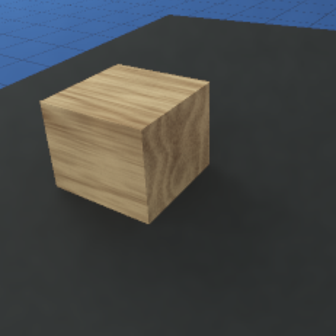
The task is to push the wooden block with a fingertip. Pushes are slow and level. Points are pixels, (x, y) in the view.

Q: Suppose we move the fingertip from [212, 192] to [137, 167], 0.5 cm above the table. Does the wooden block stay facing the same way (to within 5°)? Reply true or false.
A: true
